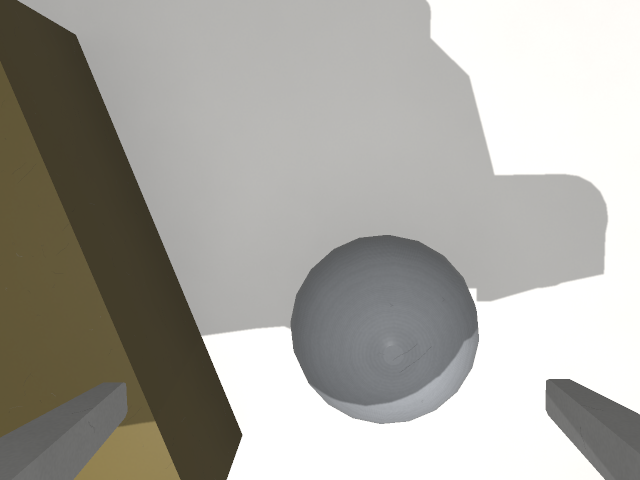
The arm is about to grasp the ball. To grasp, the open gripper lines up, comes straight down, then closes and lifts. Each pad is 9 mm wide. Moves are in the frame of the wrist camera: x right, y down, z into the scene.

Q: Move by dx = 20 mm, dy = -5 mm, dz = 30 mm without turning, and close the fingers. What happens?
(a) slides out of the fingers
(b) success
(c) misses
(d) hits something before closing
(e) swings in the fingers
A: a

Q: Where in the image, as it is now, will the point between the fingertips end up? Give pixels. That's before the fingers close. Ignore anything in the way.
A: (398, 351)

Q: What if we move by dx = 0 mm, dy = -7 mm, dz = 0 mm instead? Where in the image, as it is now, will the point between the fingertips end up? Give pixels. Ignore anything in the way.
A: (334, 367)

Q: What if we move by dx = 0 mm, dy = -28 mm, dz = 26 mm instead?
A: (332, 273)
